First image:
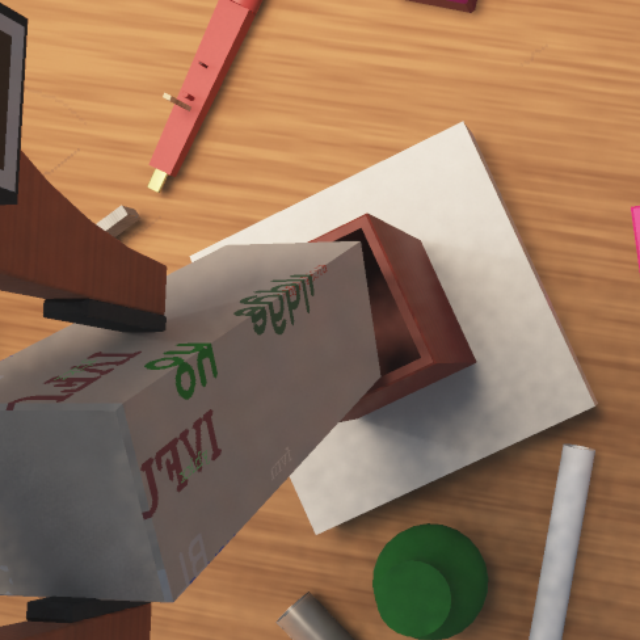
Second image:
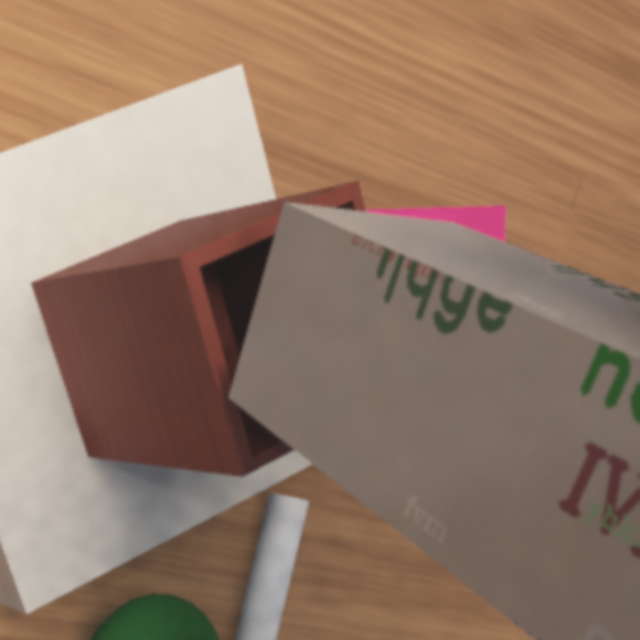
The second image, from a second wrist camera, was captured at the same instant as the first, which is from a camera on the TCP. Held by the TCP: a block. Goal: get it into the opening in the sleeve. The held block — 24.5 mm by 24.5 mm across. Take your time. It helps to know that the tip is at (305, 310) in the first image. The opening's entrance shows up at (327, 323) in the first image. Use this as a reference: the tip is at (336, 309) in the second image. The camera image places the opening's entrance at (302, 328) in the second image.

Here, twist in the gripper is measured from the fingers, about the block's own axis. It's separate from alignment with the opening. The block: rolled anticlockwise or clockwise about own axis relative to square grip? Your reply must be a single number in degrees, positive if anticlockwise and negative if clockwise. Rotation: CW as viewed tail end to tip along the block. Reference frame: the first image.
0
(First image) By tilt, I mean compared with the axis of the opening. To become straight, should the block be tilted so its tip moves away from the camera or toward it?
It should be tilted so its tip moves away from the camera.
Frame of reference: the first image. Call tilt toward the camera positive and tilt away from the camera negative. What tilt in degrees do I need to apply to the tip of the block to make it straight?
-3°
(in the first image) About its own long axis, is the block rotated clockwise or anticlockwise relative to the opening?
Clockwise
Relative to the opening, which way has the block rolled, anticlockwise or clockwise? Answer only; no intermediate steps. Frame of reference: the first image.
Clockwise
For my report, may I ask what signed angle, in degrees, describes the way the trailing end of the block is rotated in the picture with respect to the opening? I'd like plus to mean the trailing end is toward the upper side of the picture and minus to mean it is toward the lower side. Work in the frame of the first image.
-21°
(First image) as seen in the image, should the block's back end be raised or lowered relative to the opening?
it should be raised.
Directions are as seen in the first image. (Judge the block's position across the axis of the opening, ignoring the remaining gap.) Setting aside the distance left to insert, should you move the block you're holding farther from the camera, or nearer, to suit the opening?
Nearer
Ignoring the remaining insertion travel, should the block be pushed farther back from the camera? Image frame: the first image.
No.
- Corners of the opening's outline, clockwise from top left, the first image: (235, 288), (361, 227), (421, 357), (294, 417)
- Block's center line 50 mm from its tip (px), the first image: (145, 431)
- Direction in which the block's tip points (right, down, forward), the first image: [0.17, -0.37, 0.92]
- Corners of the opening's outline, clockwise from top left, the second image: (199, 266), (352, 199), (396, 383), (252, 457)
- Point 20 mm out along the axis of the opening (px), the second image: (417, 321)
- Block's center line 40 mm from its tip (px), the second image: (562, 435)
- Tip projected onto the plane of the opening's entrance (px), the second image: (296, 313)
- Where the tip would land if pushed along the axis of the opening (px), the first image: (320, 312)
